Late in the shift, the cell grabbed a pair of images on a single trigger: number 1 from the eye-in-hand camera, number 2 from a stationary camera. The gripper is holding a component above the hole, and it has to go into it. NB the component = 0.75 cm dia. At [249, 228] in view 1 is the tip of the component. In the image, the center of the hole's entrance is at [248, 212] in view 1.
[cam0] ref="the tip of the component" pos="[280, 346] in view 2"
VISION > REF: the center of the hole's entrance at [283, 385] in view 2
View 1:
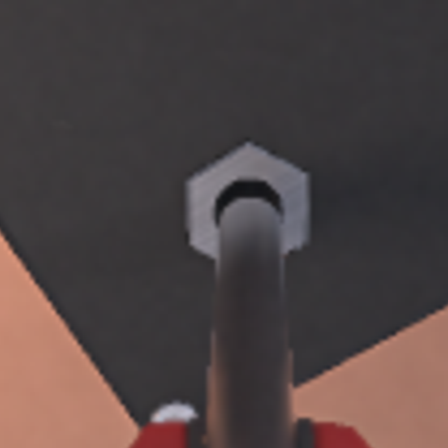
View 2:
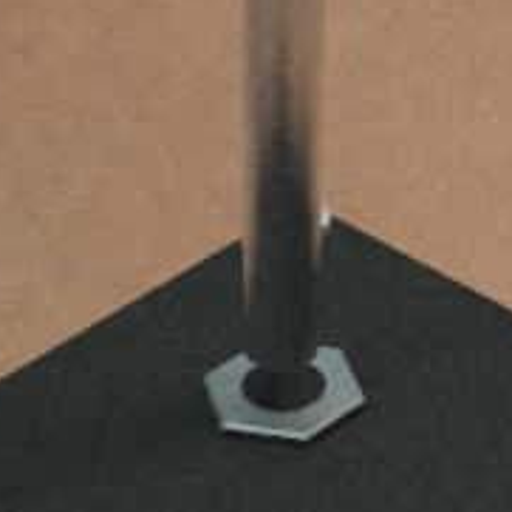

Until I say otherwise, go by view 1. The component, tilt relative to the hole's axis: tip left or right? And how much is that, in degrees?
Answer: right, 2°
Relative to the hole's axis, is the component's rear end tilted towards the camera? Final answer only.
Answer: yes
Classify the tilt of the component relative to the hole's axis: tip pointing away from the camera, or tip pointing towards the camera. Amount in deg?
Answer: away, 3°
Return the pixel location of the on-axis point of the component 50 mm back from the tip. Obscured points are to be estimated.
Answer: [250, 406]
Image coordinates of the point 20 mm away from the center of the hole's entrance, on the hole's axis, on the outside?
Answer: [255, 275]
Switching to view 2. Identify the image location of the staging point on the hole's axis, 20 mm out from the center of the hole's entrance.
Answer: [274, 217]
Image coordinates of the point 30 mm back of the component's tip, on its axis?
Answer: [283, 88]
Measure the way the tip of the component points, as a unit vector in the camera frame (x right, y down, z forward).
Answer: [0.02, 0.80, 0.60]
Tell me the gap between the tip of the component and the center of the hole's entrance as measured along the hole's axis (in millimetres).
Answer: 4 mm
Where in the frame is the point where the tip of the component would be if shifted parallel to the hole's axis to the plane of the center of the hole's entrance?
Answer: [282, 382]
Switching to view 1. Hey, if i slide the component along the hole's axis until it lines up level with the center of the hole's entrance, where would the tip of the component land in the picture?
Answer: [248, 216]
